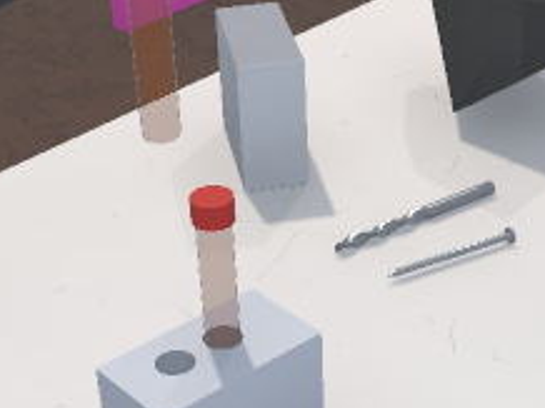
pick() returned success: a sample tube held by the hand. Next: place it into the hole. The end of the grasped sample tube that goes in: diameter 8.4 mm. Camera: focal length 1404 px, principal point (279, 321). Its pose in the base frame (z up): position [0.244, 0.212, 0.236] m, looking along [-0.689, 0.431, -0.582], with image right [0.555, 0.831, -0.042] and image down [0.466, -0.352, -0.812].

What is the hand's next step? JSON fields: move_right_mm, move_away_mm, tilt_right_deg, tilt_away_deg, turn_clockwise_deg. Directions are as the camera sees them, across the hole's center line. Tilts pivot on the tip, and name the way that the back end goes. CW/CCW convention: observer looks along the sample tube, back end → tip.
{"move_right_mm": -2.3, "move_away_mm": -3.5, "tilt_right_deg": 0, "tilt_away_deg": 0, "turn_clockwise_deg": 0}

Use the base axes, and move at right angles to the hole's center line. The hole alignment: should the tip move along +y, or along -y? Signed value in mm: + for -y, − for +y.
4

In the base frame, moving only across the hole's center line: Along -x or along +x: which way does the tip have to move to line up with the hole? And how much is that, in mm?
+x, 2 mm

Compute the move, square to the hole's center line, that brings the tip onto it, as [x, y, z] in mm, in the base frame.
[2.1, -3.6, 0.0]

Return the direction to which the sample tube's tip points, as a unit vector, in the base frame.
[0.00, 0.00, -1.00]

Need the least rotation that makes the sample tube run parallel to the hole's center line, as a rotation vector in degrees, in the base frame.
[0, 0, 0]

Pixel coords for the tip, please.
(161, 135)

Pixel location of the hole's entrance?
(175, 362)

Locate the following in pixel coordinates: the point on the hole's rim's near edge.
(176, 375)

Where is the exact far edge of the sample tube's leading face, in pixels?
(160, 126)

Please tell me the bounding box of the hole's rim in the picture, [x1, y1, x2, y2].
[154, 350, 195, 375]

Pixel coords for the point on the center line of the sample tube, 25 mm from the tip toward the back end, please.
(150, 23)

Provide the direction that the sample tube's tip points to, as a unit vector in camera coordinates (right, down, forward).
[0.04, 0.81, 0.58]

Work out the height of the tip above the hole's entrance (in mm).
57 mm

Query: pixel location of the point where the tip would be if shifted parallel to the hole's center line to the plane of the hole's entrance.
(183, 352)

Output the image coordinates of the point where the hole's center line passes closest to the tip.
(151, 144)

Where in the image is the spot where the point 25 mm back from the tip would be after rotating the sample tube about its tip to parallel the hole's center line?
(150, 23)

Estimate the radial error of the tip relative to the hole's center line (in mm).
4 mm
